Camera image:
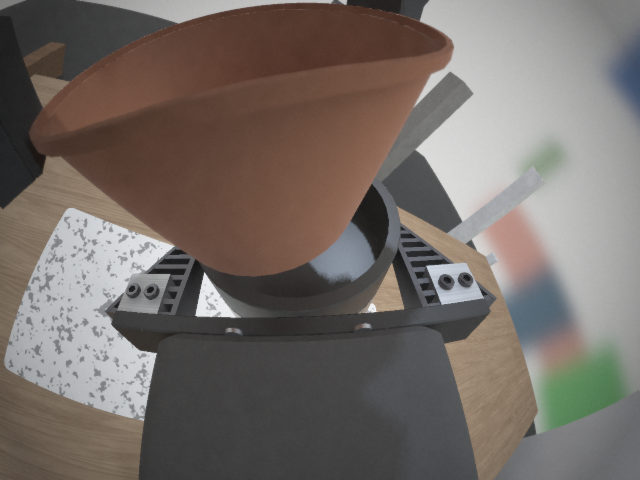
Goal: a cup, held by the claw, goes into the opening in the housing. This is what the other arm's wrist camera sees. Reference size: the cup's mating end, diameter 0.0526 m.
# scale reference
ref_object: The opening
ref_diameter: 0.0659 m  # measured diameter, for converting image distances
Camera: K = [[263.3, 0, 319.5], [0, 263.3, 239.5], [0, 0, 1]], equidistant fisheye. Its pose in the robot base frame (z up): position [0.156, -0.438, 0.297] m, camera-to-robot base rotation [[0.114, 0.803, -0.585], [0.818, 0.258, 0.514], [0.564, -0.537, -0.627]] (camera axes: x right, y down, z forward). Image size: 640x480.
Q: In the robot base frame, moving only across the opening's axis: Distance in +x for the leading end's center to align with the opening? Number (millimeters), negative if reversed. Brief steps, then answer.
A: Move right ≈ 9.8 mm, along [-0.07, 0.84, 0.54]
Move away from the camera ≈ 6.6 mm, along [-1.00, -0.06, -0.04]
x: 9.8 × -0.07 + 6.6 × -1.0 = -7.3 mm
So: -7.3
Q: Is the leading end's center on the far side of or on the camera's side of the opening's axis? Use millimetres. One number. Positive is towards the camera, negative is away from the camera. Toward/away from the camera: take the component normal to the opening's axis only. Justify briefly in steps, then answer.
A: Leading end at [262, 193], opening at [295, 210]
Gap along the axis ≈ 16.0 mm
Pushed straight in, it lands at [268, 228]
Its miss has a component of 14.5 px towards the camera
Scale that way ≈ 2.21 px/mm
Offset = 14.5 / 2.21 = 6.6 mm
So: 6.6
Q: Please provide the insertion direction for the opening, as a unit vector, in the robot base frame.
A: [0.00, 0.54, -0.84]
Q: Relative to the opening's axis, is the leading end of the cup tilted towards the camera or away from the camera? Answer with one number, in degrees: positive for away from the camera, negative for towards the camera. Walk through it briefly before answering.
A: Leading end at [262, 193]
30 mm back along its center line: [242, 96]
If it were straight, that would be at [247, 94]
The difference has a component of 1.5 px towards the camera
At about 1.68 px/mm, that's 1.5 / 1.68 = 0.9 mm
Its tail end leans asin(0.9 / 30) = 2° that way, so its leading end points away from the camera
So: 2
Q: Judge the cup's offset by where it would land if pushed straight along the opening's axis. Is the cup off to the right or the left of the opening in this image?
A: The left
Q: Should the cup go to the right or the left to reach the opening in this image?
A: The right
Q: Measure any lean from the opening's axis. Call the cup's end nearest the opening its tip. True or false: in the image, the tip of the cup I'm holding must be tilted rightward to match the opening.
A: False
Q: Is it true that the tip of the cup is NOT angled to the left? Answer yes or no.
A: yes
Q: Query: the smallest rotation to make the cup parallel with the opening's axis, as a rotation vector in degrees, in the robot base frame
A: [-2, -2, -1]
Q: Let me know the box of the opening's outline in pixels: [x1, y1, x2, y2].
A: [204, 155, 388, 297]
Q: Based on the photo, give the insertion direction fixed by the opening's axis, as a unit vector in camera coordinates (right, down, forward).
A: [-0.03, 0.59, 0.81]
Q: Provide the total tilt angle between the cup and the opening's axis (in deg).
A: 3
